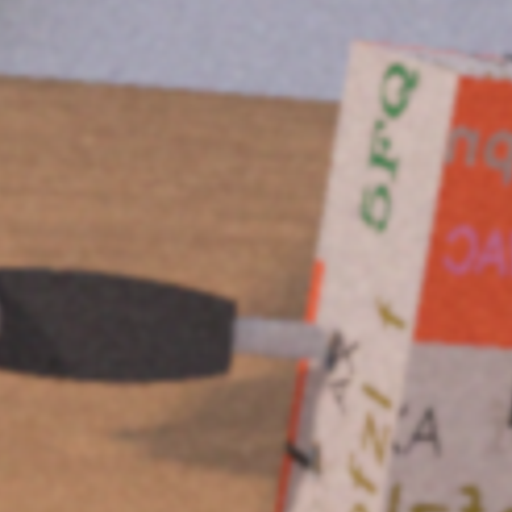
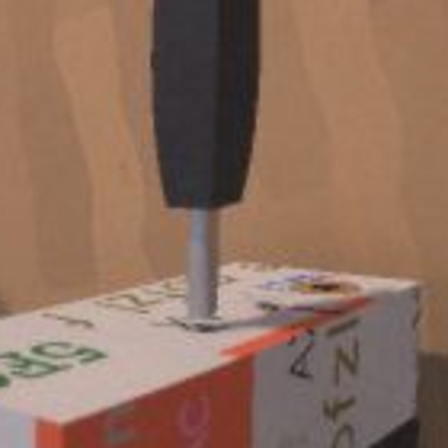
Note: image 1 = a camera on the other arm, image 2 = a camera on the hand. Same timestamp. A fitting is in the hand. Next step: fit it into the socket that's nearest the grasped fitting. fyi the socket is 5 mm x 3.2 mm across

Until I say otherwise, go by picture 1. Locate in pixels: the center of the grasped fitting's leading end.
[323, 342]
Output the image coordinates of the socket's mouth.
[332, 351]
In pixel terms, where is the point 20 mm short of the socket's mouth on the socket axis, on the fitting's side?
[174, 340]
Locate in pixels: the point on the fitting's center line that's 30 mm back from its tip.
[81, 325]
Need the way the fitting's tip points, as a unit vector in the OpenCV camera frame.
[0.95, 0.06, 0.30]
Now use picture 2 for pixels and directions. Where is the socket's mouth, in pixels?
[211, 327]
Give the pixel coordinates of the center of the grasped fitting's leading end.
[202, 314]
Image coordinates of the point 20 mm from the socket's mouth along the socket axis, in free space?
[215, 148]
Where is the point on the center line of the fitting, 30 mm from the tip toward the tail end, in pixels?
[208, 41]
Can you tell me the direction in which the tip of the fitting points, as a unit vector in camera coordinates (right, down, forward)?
[-0.02, 1.00, -0.09]
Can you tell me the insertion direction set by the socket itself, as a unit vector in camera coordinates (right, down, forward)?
[-0.02, 1.00, -0.09]
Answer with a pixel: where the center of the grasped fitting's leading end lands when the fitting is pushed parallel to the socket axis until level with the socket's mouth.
[202, 328]
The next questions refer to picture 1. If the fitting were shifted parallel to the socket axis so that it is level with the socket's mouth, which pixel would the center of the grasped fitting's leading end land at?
[335, 343]
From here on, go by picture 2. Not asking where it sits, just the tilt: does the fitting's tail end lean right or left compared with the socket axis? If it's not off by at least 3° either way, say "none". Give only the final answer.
none
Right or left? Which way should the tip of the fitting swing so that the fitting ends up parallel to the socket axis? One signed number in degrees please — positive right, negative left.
0
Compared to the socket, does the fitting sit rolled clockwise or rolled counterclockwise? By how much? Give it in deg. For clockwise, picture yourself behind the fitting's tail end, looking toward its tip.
Unclear from this view: probably between 8° clockwise and 20° counterclockwise. A closer look or another angle would help.
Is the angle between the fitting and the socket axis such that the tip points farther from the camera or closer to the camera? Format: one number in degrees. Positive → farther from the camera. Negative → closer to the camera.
0
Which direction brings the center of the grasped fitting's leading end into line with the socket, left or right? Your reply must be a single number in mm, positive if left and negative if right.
-1.0
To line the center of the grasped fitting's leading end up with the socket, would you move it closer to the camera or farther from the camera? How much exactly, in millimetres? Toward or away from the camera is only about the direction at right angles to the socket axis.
Farther, 0.7 mm
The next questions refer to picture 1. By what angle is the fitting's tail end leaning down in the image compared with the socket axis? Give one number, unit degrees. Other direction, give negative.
0
